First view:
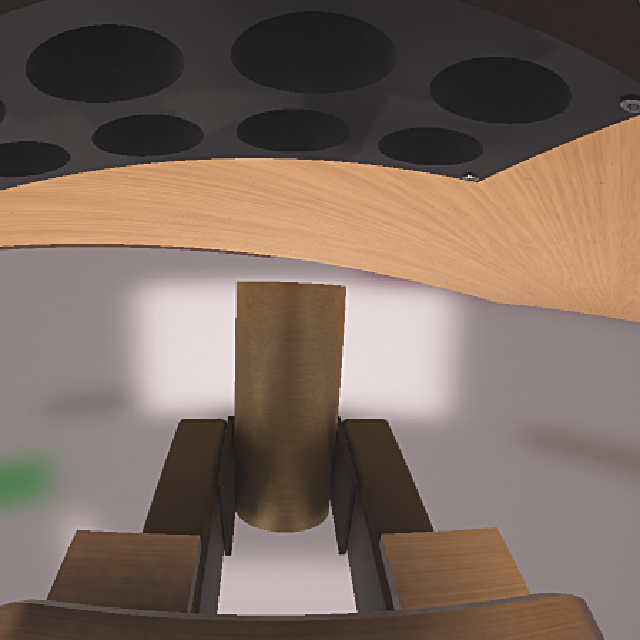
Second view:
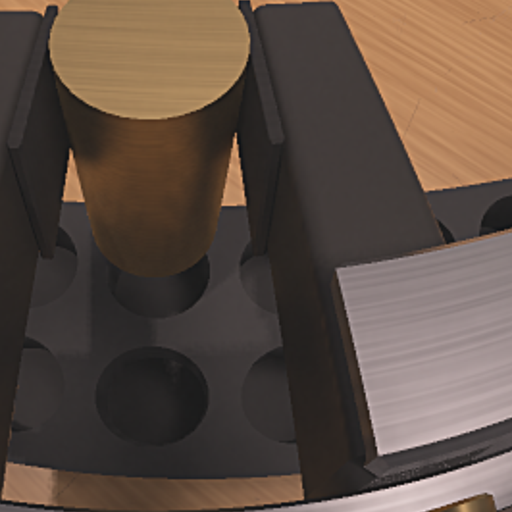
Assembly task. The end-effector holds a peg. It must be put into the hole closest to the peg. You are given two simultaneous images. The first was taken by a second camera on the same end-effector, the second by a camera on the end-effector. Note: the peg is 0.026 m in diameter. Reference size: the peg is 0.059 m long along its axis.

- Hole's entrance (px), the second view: (157, 270)

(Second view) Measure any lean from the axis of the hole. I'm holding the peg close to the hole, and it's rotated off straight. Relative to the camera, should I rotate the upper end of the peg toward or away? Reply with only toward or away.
toward

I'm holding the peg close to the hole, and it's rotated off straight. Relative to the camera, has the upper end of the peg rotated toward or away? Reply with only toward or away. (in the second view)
away
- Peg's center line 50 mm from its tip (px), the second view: (150, 78)
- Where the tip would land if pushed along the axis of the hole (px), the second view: (159, 269)

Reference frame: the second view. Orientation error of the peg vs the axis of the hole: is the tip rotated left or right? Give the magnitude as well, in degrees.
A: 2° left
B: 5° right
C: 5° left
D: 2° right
A

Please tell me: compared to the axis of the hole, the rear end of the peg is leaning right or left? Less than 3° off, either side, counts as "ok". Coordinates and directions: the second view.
ok
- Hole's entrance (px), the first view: (293, 132)
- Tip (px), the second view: (154, 220)
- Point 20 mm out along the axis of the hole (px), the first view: (293, 206)
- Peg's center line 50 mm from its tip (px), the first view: (283, 477)
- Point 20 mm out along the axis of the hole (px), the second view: (154, 248)
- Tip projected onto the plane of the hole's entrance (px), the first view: (291, 133)
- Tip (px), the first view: (291, 283)
